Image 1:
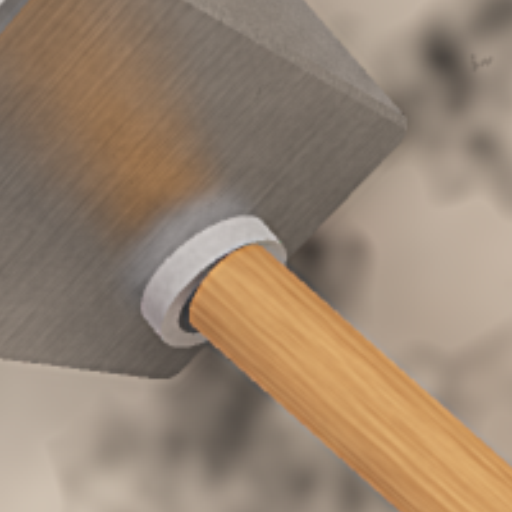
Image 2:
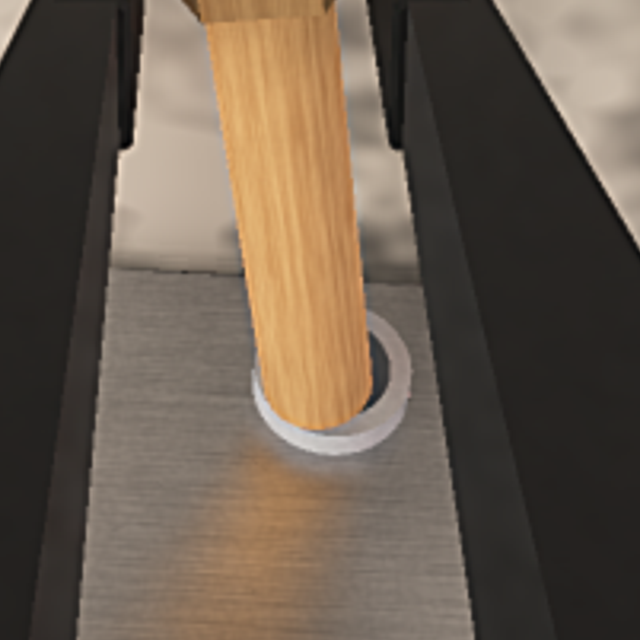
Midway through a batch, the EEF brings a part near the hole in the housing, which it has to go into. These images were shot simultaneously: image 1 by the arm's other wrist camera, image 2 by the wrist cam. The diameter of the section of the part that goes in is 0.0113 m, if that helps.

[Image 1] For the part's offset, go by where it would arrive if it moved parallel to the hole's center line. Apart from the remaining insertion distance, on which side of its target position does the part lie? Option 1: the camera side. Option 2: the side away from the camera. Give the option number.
1
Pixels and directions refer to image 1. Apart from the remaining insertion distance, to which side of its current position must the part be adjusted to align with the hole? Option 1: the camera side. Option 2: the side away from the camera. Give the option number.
2
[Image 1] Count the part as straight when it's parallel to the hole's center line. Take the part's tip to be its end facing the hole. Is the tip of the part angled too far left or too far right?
Too far left
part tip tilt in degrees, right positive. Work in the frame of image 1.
-8
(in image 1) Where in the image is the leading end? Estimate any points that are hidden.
(228, 287)
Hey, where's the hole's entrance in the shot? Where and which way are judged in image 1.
(224, 294)
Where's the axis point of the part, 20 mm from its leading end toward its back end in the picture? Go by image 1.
(364, 408)
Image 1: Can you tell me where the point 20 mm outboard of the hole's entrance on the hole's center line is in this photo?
(341, 432)
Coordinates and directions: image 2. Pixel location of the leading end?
(317, 382)
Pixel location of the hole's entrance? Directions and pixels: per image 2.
(333, 367)
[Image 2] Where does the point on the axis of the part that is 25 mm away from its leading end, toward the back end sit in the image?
(298, 232)
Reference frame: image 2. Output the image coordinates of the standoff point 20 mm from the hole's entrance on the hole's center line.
(347, 253)
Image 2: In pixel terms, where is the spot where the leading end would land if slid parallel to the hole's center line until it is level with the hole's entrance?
(317, 387)
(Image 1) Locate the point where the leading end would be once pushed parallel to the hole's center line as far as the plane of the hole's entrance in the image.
(223, 281)
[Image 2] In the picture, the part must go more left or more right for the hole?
More right
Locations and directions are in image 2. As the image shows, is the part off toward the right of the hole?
No
